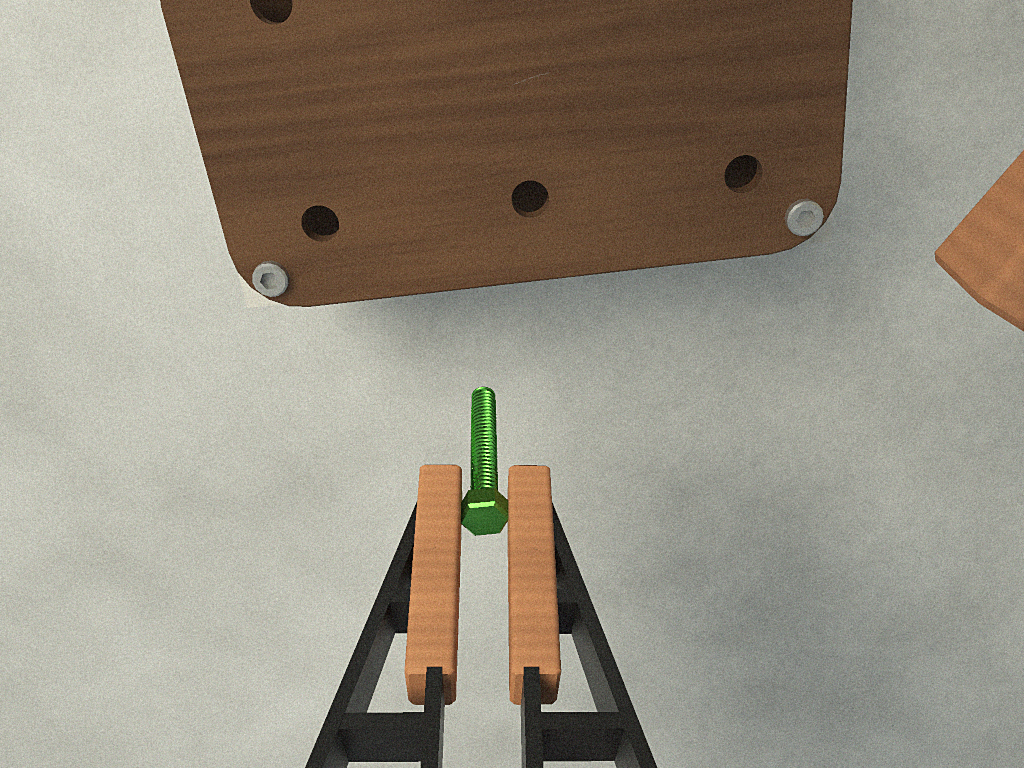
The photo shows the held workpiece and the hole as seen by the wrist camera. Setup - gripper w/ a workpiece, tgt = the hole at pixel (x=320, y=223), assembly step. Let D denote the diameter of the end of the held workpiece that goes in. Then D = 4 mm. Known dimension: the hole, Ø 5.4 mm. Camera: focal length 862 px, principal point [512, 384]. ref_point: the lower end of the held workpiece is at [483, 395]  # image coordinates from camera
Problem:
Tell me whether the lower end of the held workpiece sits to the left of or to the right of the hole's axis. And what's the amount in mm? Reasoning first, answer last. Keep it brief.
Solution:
Tip at [483, 395], hole at [320, 223]
Gap along the axis ≈ 0.5 mm
Pushed straight in, it lands at [483, 394]
Its miss has a component of 196.2 px to the right
Scale that way ≈ 6.61 px/mm
Offset = 196.2 / 6.61 = 29.7 mm
=> right, 29.7 mm
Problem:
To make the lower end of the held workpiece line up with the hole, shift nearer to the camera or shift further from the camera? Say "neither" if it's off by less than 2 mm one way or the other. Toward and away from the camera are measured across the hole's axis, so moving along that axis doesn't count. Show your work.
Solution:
Tip at [483, 395], hole at [320, 223]
Gap along the axis ≈ 0.5 mm
Pushed straight in, it lands at [483, 394]
Its miss has a component of 128.8 px further from the camera
Scale that way ≈ 6.02 px/mm
Offset = 128.8 / 6.02 = 21.4 mm
=> nearer
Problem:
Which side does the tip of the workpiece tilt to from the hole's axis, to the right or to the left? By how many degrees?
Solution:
left, 3°
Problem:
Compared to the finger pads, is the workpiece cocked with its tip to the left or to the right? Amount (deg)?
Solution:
left, 1°
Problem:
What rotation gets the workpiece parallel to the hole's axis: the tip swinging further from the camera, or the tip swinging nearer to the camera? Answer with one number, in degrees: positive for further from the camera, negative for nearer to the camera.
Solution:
10
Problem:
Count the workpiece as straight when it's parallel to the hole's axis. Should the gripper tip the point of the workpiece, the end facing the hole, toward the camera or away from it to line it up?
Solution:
Away from it
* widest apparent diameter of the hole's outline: 39 px
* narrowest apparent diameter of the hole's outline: 35 px
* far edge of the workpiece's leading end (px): [480, 404]
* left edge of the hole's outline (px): [301, 219]
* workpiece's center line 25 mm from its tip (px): [484, 508]
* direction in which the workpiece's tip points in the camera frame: [-0.03, -0.61, 0.79]
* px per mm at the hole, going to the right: 7.1
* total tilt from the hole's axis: 10°
